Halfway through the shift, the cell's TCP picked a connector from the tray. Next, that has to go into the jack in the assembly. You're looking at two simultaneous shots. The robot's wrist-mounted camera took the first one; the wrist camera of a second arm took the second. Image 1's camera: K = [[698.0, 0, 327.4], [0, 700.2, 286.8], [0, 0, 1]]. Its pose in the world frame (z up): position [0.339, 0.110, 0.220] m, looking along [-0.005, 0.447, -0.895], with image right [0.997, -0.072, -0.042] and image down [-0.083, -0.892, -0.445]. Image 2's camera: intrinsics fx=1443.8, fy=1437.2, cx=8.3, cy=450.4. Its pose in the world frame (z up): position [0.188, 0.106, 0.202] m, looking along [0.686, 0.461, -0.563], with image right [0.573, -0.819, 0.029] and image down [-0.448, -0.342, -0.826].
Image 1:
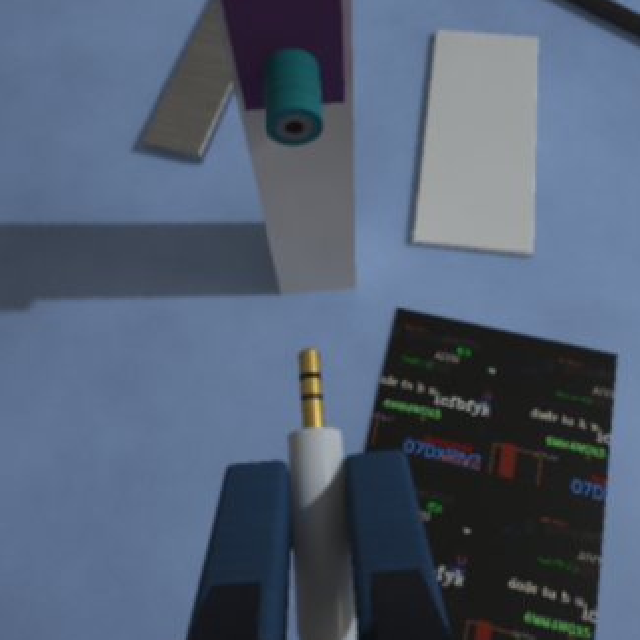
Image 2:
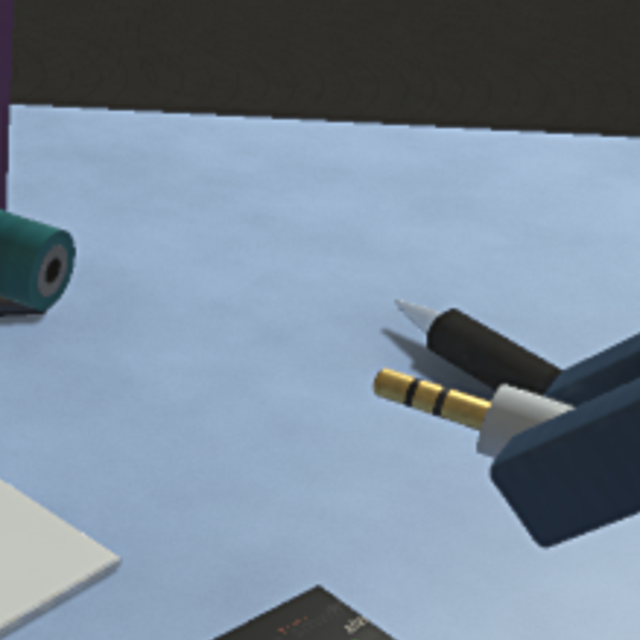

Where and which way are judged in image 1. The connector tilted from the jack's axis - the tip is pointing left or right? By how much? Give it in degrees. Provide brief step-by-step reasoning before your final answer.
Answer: Tip at (308, 350)
30 mm back along its center line: (321, 544)
If it were straight, that would be at (321, 544)
The difference has a component of 0.2 px right
At about 6.91 px/mm, that's 0.2 / 6.91 = 0.0 mm
Its back end leans asin(0.0 / 30) = 0° that way
So: 0°
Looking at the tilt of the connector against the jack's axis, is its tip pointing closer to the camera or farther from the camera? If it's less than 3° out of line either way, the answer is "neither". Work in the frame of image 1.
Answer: neither
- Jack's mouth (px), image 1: (294, 127)
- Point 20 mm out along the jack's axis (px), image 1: (300, 215)
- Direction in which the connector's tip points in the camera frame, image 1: [-0.07, -0.89, 0.45]
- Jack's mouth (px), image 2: (52, 270)
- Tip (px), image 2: (376, 380)
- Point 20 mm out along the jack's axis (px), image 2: (183, 315)
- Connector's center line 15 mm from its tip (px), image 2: (499, 422)
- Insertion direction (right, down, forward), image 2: [-0.82, -0.34, 0.46]
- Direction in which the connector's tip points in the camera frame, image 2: [-0.82, -0.34, 0.46]
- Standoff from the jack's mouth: 46.3 mm
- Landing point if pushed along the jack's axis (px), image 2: (52, 270)
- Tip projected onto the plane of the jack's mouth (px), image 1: (294, 127)
